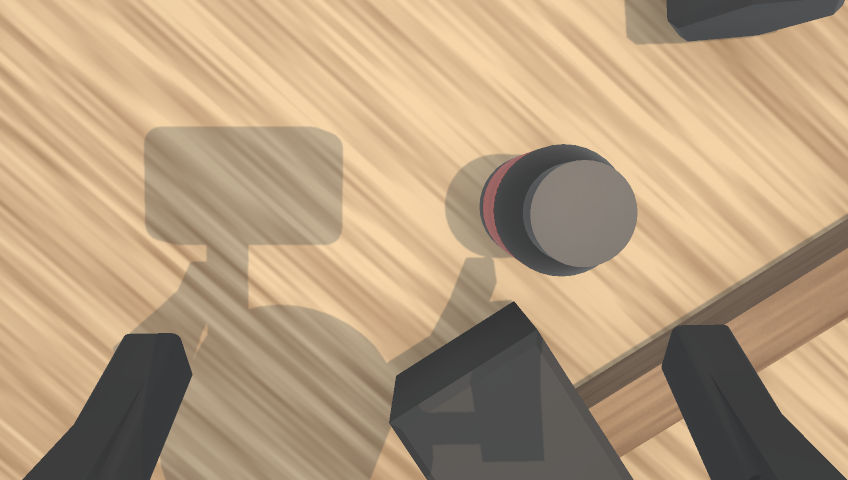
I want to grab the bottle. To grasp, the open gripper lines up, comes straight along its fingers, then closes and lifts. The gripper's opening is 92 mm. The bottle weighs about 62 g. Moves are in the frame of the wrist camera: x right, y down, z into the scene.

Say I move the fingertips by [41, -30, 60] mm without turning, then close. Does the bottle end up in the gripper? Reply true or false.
true
